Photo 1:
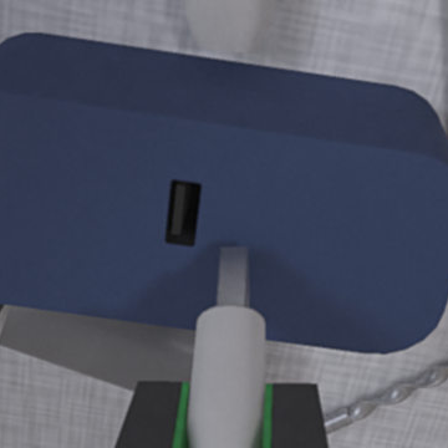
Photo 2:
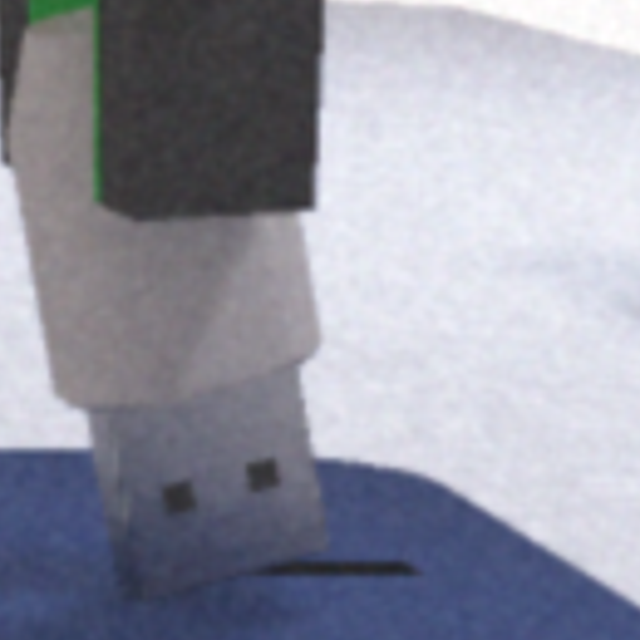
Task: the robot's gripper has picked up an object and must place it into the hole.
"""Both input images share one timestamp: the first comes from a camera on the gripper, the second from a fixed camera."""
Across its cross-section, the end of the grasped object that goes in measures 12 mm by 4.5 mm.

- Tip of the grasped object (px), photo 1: (235, 269)
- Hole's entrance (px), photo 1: (182, 213)
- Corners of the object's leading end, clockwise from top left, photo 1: (220, 245), (248, 245), (249, 291), (223, 291)
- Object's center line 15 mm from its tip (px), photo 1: (231, 352)
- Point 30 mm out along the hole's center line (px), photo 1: (144, 350)
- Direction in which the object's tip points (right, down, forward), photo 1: [-0.01, -0.60, 0.80]
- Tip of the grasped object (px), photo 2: (223, 569)
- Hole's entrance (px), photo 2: (317, 567)
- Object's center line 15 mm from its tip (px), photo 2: (181, 326)
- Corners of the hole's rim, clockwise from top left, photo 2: (207, 558), (405, 561), (428, 577), (226, 574)
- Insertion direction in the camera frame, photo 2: [-0.05, 0.99, 0.15]
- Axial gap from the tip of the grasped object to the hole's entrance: 2 mm
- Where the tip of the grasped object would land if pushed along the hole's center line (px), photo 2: (221, 597)
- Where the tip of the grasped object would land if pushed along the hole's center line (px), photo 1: (236, 263)

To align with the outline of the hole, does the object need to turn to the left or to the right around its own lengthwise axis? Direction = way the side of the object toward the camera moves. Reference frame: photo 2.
Left

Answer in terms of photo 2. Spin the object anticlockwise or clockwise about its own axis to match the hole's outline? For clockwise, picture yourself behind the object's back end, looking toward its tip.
Clockwise

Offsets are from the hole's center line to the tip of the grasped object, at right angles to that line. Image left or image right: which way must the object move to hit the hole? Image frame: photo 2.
Image right

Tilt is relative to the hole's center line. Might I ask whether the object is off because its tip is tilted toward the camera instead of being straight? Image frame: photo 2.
No

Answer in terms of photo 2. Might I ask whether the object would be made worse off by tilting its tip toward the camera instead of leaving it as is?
No

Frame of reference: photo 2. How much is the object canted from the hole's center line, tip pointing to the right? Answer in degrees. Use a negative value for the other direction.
+12

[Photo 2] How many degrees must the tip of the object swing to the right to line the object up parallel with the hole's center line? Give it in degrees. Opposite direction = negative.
-12

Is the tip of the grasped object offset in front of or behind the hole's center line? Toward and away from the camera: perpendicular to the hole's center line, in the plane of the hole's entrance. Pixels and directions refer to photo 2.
In front

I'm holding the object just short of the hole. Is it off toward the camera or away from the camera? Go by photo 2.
It's off toward the camera.
